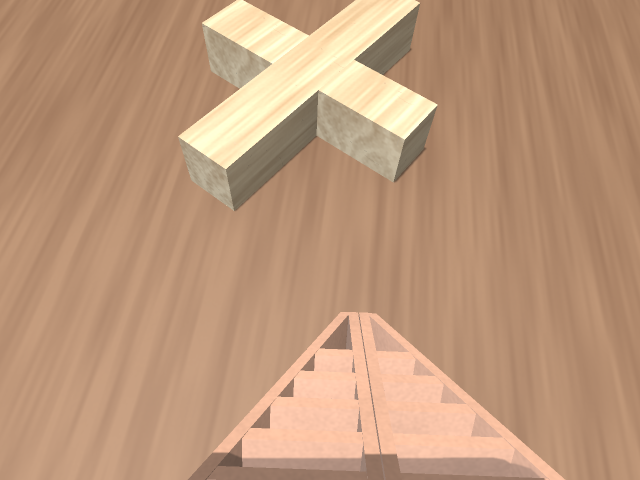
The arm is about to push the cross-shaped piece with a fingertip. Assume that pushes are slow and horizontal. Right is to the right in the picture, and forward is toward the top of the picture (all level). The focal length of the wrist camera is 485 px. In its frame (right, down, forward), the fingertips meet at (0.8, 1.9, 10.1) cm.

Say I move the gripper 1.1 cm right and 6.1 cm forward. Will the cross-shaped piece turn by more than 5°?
Yes.

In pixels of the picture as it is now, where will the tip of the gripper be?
(387, 121)

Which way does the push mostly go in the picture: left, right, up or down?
up

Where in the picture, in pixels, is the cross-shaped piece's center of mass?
(312, 86)

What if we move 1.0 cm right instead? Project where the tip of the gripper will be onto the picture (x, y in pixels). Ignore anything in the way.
(402, 332)

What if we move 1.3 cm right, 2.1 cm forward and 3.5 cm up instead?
(447, 141)
